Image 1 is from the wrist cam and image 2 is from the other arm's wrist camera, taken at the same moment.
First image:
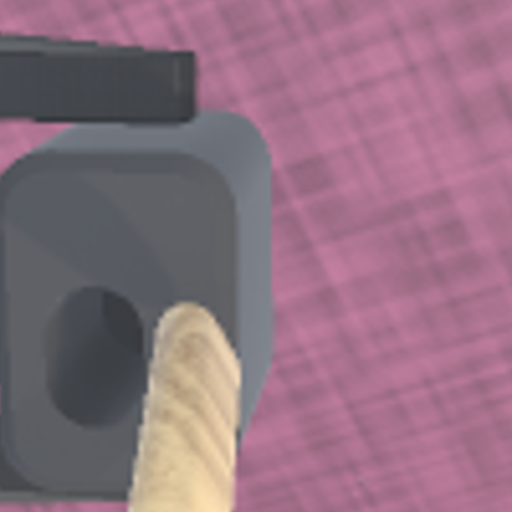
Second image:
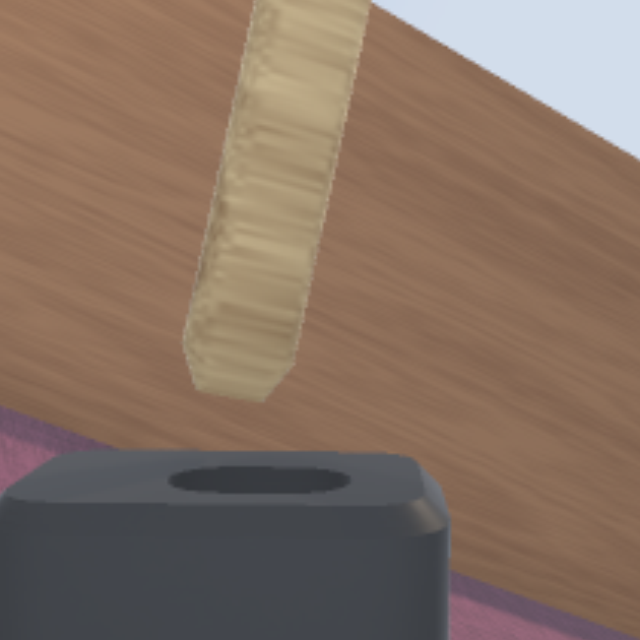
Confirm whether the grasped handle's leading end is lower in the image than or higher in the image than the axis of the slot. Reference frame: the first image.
Higher
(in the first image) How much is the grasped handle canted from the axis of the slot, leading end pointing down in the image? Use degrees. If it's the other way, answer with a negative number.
-11
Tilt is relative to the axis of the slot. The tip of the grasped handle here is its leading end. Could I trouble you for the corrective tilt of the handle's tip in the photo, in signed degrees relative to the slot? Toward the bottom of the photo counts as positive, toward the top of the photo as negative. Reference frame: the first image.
+11°
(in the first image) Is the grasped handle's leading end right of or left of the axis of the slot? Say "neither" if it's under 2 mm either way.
Right
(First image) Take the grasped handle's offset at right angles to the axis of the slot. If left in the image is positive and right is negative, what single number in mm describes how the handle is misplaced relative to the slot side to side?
-12.4 mm
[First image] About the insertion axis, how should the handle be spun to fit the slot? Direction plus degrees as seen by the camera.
CW 26°
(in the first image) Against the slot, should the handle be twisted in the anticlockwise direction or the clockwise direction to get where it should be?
clockwise
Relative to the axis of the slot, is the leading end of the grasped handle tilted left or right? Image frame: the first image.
Left
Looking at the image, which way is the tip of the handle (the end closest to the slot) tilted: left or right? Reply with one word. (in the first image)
left
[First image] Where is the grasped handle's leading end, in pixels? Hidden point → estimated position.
[200, 335]
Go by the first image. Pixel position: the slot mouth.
[94, 358]
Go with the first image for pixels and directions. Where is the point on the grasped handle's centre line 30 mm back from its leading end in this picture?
[185, 472]
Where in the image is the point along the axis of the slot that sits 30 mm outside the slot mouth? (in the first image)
[36, 434]
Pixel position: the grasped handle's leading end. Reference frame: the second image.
[229, 395]
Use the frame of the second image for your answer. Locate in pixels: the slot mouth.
[259, 479]
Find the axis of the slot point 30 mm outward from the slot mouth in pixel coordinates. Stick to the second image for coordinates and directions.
[261, 124]
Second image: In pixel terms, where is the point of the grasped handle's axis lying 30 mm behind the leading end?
[294, 89]
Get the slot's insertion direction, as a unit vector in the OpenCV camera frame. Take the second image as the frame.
[-0.01, 1.00, 0.08]
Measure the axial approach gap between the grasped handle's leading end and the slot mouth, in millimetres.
5.5 mm
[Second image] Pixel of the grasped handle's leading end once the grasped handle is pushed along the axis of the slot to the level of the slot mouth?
[229, 452]
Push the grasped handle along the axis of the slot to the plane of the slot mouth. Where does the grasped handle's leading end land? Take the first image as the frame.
[207, 323]
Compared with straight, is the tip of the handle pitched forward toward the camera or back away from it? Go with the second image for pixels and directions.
The tip is pitched forward toward the camera.
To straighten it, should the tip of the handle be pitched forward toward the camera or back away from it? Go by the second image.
The tip should be pitched back away from the camera.
